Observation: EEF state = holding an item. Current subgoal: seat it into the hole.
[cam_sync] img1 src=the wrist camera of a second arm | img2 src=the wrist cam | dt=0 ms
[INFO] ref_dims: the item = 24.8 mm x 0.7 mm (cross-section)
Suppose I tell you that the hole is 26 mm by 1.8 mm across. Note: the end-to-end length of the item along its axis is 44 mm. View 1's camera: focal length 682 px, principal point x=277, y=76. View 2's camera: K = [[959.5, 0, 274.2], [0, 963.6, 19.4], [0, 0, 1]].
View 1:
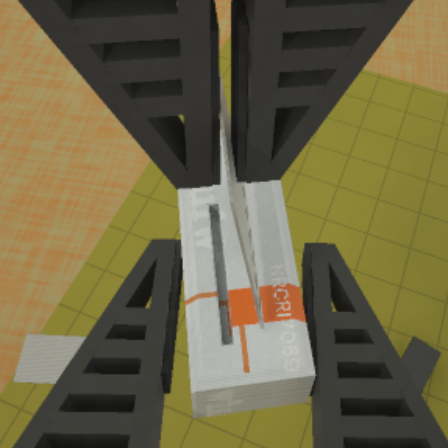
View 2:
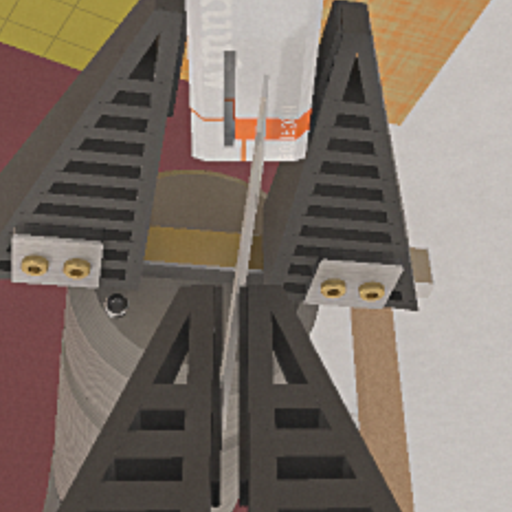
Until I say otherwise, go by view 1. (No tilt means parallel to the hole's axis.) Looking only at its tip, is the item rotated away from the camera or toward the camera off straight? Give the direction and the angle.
Away from the camera, 4.6°
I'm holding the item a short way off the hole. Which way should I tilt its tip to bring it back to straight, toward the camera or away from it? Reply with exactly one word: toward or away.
toward
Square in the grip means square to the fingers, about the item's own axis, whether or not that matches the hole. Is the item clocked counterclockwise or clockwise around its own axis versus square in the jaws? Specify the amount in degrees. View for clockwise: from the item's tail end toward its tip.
Counterclockwise, 0.2 degrees
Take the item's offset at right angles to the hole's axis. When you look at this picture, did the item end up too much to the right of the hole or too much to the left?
right
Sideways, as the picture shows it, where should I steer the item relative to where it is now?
Further left
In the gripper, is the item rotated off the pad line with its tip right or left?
Right
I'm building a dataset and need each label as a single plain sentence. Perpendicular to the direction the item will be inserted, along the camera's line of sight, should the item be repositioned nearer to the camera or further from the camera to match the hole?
It should be repositioned nearer to the camera.
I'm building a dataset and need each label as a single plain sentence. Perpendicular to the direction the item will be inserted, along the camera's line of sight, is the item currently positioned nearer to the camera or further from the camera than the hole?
It is positioned further from the camera.
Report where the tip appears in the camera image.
x=252, y=255
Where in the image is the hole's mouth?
x=220, y=268
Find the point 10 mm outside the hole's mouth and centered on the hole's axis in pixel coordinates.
x=220, y=240
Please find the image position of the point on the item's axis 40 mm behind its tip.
x=224, y=127
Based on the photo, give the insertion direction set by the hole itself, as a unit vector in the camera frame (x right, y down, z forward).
[-0.07, 0.67, 0.74]
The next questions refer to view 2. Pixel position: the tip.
x=264, y=118
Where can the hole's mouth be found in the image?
x=229, y=103
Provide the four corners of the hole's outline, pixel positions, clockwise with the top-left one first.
x=223, y=52, x=235, y=52, x=234, y=148, x=223, y=148
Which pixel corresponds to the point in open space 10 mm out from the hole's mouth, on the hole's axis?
x=228, y=156
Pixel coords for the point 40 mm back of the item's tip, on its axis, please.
x=226, y=375
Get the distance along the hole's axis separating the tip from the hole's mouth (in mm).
3.1 mm
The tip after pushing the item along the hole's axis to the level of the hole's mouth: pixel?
x=263, y=103
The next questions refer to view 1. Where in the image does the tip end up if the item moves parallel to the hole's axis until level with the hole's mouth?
x=252, y=263
